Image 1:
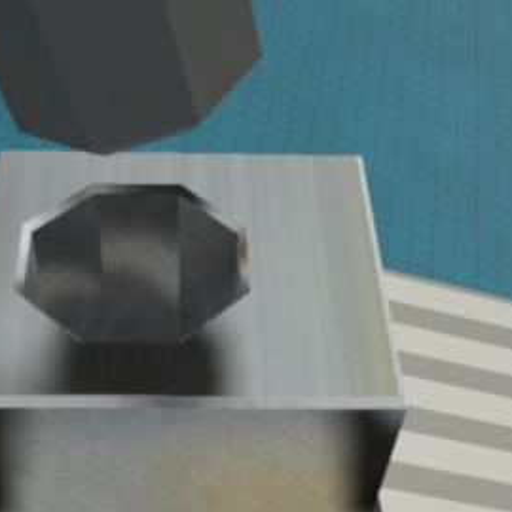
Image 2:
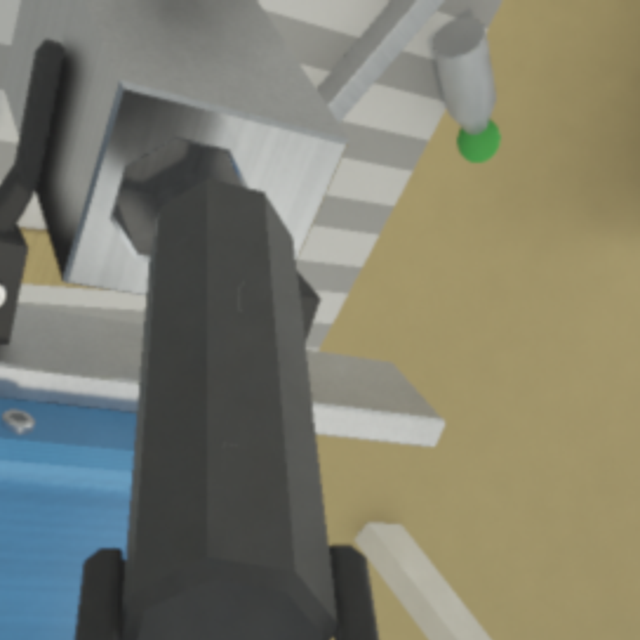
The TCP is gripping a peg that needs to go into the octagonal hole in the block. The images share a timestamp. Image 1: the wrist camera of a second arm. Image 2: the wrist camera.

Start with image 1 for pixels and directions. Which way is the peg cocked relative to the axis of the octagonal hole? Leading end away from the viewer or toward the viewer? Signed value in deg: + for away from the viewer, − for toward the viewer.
-2

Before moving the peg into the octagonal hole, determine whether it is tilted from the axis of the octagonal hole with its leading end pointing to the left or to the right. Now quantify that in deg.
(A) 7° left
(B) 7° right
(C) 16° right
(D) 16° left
C

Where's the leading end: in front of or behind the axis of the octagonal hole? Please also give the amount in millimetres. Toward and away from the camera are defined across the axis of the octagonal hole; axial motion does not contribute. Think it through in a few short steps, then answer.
Image 1: leading end at (140, 82), octagonal hole at (134, 257)
Image 2: leading end at (220, 244), octagonal hole at (181, 206)
Let g be the gap along the axis, d the offset away from image 1's camera, and s the offset to the right in image 1
s ≈ 1.1 mm
In image 1 it looks 11.7 mm out along the axis: 0.74 g + 0.67 d - 0.01 s = 11.7
In image 2 it looks 6.0 mm out along the axis: 0.55 g - 0.67 d + 0.5 s = 6.0
Solving: g = 13.3 mm, d = 2.8 mm
So: 2.8 mm behind

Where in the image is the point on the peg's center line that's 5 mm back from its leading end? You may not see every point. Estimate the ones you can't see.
(116, 12)

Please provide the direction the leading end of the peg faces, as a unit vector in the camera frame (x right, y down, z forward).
[0.23, 0.55, 0.80]

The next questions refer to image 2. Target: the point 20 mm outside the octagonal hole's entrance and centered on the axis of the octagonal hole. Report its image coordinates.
(220, 293)

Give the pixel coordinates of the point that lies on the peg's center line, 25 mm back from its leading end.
(222, 353)

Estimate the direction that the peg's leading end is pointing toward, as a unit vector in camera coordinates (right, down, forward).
[-0.05, -0.69, 0.72]

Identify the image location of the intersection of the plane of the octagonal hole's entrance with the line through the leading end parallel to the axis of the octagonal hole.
(194, 188)

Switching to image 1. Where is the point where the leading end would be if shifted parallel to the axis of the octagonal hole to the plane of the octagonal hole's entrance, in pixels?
(146, 233)

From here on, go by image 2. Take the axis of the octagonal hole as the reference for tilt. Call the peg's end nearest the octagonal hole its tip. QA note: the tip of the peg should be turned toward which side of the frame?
Left
